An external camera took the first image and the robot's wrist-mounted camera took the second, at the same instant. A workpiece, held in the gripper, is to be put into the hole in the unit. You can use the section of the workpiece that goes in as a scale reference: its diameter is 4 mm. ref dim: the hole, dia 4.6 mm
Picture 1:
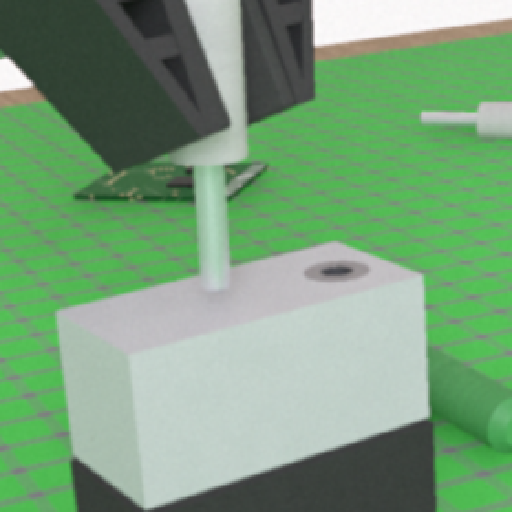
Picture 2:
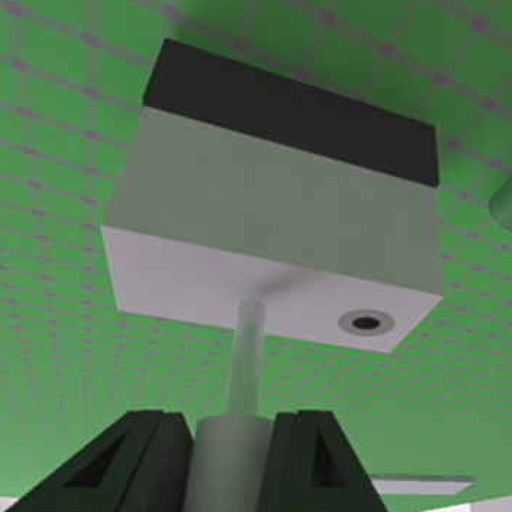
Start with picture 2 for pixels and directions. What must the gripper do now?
Swing the workpiece's tail end 2 deg to the left, pivoting on its tip. Shift the workpiece 17.4 mm to the right and 5.5 mm away from the viewer. Then slide it straight in.
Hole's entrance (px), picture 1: (336, 271)
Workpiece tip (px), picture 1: (216, 289)
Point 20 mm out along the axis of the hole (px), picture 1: (328, 130)
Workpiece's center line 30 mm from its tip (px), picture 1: (202, 64)
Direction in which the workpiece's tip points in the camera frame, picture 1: [0.04, 0.94, 0.33]
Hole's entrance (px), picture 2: (366, 323)
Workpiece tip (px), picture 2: (252, 303)
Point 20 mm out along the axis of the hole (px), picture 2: (364, 448)
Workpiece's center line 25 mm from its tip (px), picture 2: (233, 484)
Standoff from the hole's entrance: 1.1 mm
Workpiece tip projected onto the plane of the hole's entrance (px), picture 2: (253, 297)
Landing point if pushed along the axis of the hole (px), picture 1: (217, 297)
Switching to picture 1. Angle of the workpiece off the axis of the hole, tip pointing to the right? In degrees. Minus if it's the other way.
-1
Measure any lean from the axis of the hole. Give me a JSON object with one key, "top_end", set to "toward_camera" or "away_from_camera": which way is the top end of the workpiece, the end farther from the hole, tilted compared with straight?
{"top_end": "away_from_camera"}
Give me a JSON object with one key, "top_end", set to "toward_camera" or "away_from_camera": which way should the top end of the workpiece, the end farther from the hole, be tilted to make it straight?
{"top_end": "toward_camera"}
